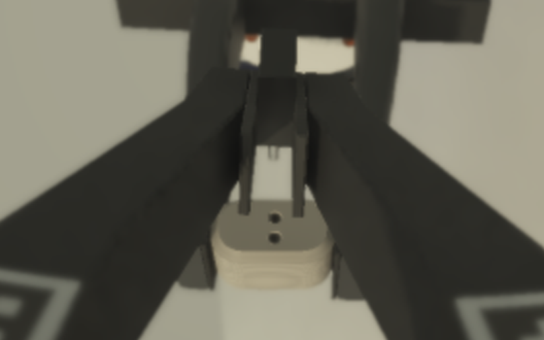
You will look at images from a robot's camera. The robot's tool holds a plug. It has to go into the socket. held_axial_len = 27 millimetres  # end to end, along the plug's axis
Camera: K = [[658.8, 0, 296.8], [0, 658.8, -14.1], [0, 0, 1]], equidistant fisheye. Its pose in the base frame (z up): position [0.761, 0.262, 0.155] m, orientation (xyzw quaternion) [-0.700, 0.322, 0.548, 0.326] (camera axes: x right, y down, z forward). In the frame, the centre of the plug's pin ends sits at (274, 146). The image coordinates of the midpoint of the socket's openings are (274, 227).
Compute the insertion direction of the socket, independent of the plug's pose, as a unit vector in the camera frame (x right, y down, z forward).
[0.00, 0.77, 0.64]
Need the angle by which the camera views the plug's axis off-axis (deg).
35
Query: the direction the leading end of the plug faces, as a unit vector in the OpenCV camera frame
[-0.05, 0.76, 0.65]
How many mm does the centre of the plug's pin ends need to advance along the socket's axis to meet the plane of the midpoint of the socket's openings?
24 mm
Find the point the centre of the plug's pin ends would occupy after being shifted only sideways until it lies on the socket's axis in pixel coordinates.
(271, 165)
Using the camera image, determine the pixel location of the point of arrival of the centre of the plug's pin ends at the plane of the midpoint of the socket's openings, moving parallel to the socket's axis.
(276, 210)
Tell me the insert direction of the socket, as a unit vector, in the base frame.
[-0.98, 0.07, -0.20]
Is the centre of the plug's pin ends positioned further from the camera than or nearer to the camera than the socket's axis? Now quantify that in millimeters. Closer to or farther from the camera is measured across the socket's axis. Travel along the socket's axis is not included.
4 mm further
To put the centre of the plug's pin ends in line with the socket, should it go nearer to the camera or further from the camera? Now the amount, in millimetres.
4 mm nearer
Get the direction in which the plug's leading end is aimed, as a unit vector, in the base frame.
[-0.98, 0.10, -0.15]
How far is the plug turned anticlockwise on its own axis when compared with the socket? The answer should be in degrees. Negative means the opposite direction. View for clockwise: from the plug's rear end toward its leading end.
-2
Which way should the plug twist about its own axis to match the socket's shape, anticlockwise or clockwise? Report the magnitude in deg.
2° anticlockwise
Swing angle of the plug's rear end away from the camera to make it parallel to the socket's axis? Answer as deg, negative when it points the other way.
+1
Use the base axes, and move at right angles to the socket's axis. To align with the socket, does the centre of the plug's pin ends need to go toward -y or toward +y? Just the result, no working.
-y
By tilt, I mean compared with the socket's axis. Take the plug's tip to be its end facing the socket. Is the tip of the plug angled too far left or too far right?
Too far left
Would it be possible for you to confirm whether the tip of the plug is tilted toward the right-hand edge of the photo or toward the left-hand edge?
It is tilted toward the left-hand edge.
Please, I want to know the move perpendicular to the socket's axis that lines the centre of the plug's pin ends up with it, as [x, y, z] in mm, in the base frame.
[-0.4, -4.4, 0.7]
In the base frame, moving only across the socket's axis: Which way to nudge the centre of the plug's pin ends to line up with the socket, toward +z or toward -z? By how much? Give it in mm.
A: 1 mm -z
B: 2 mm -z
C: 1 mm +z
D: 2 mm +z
C
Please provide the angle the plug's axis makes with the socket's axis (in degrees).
3
